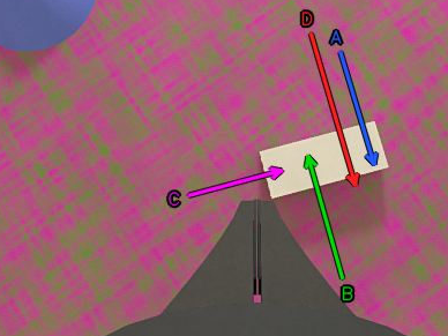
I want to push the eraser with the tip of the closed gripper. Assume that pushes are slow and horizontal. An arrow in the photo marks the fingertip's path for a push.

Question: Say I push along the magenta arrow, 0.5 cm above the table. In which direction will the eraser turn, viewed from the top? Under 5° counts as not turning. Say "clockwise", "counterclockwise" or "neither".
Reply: neither
